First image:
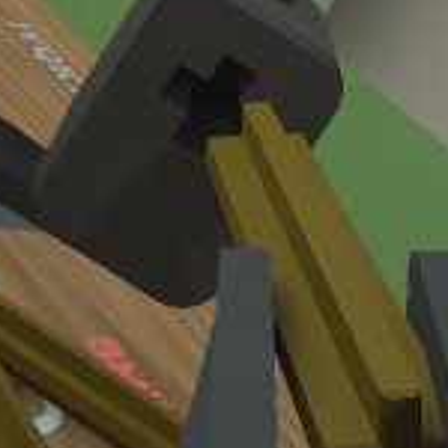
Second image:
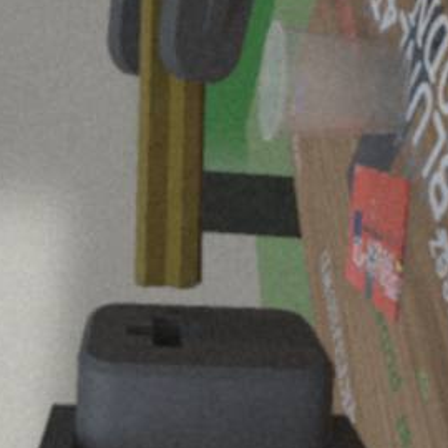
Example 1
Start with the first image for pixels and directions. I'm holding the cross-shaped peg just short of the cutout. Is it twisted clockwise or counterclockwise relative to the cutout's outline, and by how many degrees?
Counterclockwise, 32.3 degrees.

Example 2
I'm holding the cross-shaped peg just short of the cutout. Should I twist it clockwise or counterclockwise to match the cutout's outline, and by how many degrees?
Clockwise, 32.3 degrees.

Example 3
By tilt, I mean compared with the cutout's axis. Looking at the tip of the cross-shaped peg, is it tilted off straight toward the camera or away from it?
Toward

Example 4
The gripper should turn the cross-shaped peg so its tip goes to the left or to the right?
So the tip goes to the right.

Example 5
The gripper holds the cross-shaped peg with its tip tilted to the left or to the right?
The tip is tilted to the left.

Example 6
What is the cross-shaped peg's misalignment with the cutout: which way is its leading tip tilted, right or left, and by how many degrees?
Left, 10.5 degrees

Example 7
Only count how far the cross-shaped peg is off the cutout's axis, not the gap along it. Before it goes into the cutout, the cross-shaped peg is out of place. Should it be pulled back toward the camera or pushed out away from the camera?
Pulled back

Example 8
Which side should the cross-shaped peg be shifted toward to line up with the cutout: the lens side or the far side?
the lens side

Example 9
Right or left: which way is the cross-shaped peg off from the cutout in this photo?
It's off to the right.
